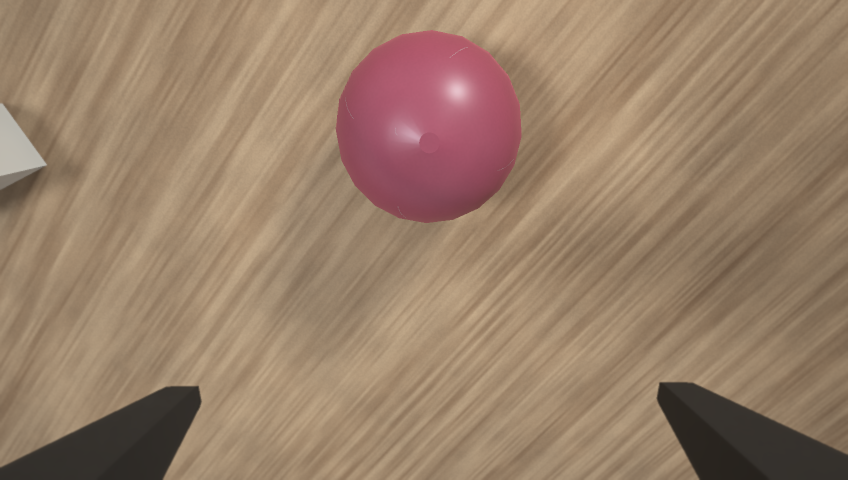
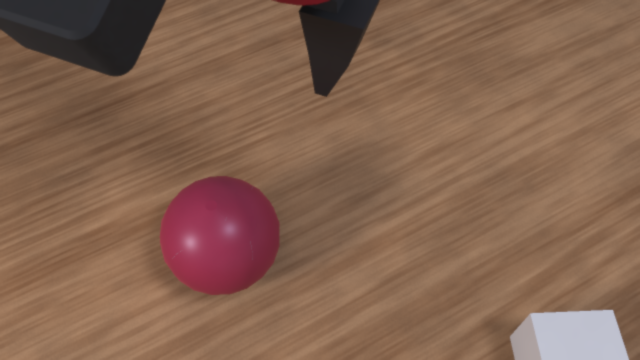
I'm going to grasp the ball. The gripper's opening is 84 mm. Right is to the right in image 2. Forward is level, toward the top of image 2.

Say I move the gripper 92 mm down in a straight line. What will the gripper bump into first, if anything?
Nothing
